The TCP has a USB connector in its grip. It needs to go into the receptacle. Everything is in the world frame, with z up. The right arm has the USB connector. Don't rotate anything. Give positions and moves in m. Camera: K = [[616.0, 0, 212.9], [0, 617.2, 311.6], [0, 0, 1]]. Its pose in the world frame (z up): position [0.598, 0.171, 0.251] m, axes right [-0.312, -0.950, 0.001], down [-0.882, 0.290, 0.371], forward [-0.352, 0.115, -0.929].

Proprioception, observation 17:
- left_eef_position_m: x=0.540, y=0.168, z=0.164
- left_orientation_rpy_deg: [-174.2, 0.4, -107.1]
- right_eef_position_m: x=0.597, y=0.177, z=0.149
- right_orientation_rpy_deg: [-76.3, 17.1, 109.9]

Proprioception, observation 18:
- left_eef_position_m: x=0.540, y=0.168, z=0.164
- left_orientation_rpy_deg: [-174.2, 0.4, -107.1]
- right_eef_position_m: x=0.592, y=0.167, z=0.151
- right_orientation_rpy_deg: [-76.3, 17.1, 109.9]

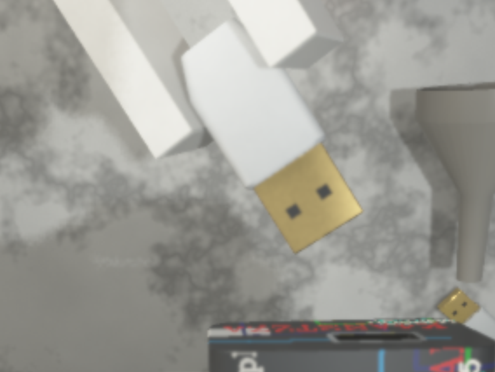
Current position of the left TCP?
x=0.540, y=0.168, z=0.164
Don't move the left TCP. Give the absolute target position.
x=0.540, y=0.168, z=0.164
